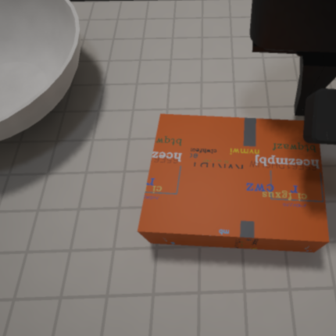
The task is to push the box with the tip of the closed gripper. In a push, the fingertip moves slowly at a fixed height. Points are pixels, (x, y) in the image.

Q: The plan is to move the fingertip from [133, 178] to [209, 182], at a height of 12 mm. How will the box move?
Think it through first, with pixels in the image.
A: In the image, it goes mostly right.
The center of mass is at [235, 181].
The push's line passes through the center of mass.
Pushing right, through the center of mass, slides it with almost no turn.
Answer: It slides along with almost no turn.
